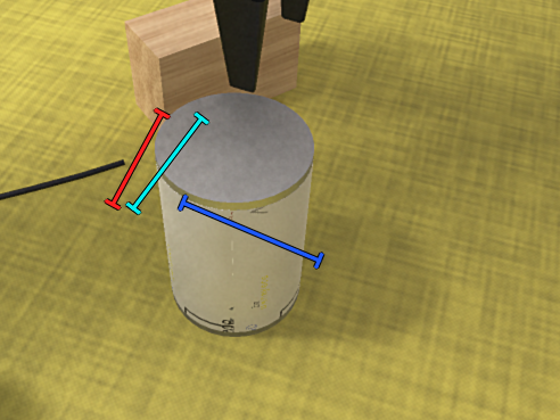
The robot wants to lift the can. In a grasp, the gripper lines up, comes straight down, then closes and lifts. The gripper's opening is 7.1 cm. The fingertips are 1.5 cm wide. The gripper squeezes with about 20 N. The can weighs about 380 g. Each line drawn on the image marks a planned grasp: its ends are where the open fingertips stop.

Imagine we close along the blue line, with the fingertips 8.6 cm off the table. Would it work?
No.
